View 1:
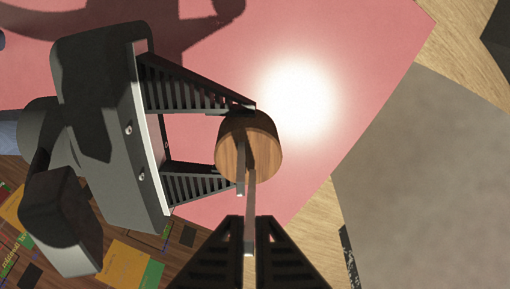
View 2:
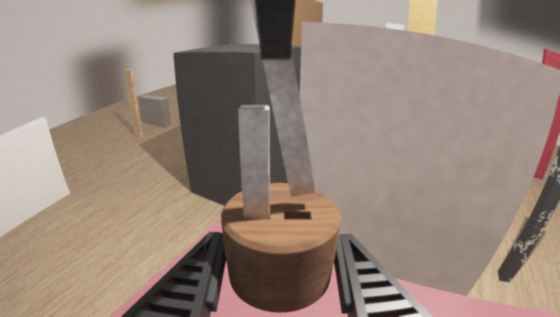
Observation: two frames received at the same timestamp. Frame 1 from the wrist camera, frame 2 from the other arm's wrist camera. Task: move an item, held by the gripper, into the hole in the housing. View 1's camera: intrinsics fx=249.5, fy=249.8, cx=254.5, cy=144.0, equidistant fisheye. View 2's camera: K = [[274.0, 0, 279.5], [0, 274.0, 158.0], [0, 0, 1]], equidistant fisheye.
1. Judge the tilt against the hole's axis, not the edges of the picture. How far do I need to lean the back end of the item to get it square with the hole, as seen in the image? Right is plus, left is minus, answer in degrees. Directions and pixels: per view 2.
11°
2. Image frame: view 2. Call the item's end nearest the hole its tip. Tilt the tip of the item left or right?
Left
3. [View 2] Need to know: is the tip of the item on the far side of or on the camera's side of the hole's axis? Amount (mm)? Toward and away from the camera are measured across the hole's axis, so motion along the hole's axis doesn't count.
Far side, 5.9 mm
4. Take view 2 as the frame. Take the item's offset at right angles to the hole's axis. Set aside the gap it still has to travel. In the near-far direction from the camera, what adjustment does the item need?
Move it nearer the camera.
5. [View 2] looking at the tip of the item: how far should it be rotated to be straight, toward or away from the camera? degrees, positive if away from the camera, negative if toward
-4°
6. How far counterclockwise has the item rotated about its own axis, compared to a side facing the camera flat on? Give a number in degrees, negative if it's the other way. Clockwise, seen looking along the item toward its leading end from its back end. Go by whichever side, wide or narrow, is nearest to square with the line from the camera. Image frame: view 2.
-3
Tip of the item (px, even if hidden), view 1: (252, 175)
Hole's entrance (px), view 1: (242, 167)
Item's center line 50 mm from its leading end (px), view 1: (249, 233)
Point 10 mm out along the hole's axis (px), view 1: (242, 178)
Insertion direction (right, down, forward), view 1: [-0.03, -0.51, 0.86]
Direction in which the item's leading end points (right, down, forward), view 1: [0.02, -0.32, 0.95]
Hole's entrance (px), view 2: (297, 215)
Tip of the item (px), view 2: (302, 192)
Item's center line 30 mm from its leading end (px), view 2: (286, 100)
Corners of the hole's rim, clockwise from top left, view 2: (283, 211), (310, 211), (311, 219), (283, 219)
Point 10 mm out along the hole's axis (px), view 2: (299, 187)
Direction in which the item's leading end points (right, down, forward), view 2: [0.19, 0.89, 0.42]
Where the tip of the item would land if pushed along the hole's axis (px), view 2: (302, 205)
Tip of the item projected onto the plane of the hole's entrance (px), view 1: (252, 170)
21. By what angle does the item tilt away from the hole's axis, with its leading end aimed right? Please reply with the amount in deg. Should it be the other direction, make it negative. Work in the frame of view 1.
3
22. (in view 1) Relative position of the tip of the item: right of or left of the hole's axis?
Right
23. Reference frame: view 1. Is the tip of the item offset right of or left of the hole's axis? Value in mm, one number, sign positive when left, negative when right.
-5.8
